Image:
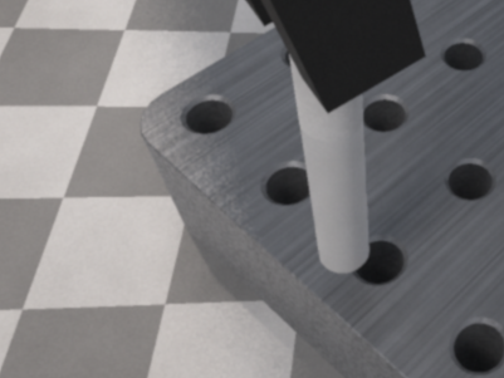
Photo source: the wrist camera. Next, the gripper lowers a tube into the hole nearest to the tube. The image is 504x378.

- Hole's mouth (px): (379, 259)
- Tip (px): (344, 254)
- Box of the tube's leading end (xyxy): [321, 235, 366, 273]
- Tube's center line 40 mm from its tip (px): (332, 124)
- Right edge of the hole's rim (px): (403, 255)
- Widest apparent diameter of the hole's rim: 50 px
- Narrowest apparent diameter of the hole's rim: 42 px
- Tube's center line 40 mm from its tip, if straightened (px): (322, 128)
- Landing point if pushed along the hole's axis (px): (348, 275)
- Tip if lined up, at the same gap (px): (376, 237)
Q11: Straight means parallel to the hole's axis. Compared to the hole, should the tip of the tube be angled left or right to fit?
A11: Right.
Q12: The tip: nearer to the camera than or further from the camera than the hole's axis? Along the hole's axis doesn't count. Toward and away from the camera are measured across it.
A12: Nearer
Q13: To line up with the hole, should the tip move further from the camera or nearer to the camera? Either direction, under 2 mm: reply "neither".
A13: Further
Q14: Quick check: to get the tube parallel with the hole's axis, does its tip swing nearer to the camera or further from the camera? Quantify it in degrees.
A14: Further, 1°
